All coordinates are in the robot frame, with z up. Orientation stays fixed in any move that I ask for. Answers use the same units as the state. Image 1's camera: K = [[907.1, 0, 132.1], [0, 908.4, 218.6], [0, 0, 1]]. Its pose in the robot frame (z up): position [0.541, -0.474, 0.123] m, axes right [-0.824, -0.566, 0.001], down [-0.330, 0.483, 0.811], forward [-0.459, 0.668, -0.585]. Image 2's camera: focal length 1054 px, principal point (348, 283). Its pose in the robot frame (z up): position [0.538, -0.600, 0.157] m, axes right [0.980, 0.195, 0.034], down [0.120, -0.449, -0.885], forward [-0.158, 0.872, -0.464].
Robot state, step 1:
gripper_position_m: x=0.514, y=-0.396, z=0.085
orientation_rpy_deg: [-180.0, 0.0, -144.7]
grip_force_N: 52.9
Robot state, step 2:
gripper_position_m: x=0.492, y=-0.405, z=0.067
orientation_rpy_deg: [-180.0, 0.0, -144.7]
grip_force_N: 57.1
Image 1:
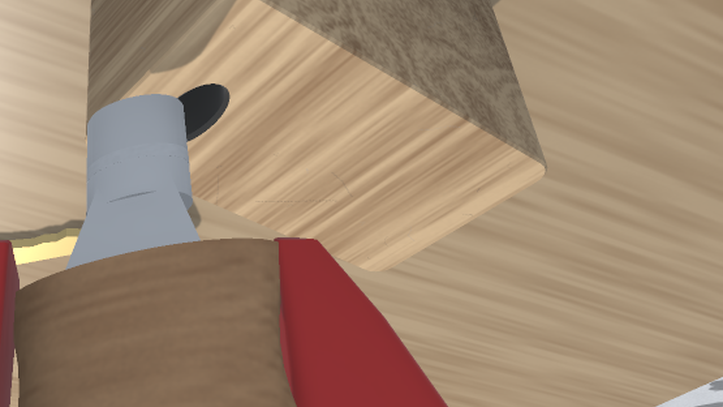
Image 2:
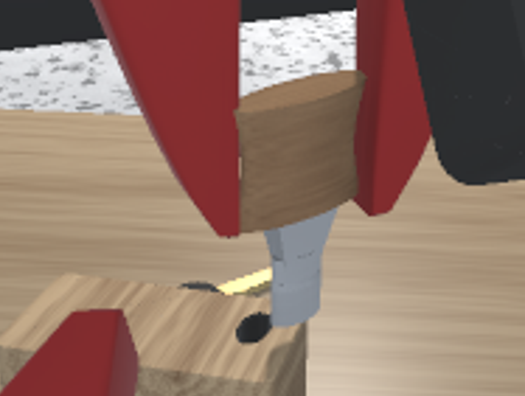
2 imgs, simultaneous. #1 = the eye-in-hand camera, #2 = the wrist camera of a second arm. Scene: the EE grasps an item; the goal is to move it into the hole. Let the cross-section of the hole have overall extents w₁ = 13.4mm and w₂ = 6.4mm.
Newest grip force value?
57.1 N
